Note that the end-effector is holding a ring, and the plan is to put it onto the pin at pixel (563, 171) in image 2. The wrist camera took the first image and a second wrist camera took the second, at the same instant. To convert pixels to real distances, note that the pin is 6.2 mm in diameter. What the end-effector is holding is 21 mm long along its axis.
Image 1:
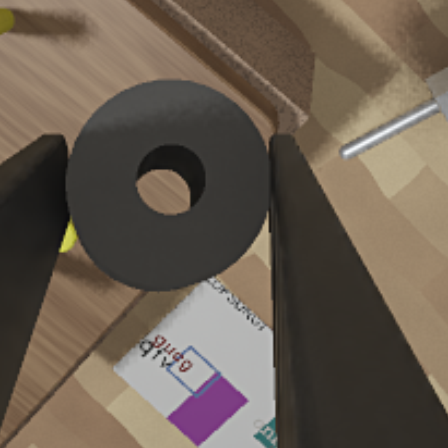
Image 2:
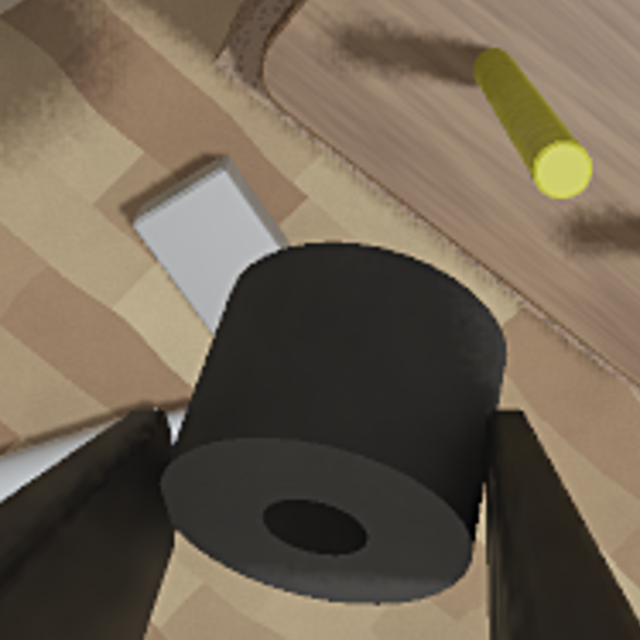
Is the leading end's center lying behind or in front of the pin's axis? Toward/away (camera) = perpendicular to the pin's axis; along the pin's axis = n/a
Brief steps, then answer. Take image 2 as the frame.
Image 2: leading end at [367, 334], pin at [563, 171]
Image 1: leading end at [161, 198], pin at [58, 236]
Let g be the gap along the axis, d the offset away from image 2's camera, and s the offset to the right in image 2
s ≈ -23.8 mm
In image 2 it looks 2.6 mm out along the axis: 0.32 g + 0.91 d + 0.27 s = 2.6
In image 1 it looks -13.4 mm out along the axis: 0.52 g - 0.51 d + 0.69 s = -13.4
Solving: g = 11.6 mm, d = 5.9 mm
Final answer: behind
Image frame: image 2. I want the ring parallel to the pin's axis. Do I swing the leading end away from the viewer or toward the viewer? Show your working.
Leading end at [367, 334]
20 mm back along its center line: [317, 518]
If it were straight, that would be at [375, 428]
The difference has a component of 86.2 px away from the viewer
At about 10.75 px/mm, that's 86.2 / 10.75 = 8.0 mm
Its rear end leans asin(8.0 / 20) = 24° that way, so its leading end points toward the viewer
Final answer: away
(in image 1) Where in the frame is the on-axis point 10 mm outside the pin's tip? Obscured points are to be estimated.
[37, 263]
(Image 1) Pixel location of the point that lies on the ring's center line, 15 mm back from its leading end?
[168, 185]
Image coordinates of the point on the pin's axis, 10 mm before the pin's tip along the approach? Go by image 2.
[581, 198]
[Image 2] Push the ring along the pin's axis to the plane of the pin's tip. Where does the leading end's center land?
[363, 292]
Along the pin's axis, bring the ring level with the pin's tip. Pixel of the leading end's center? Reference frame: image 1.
[175, 172]
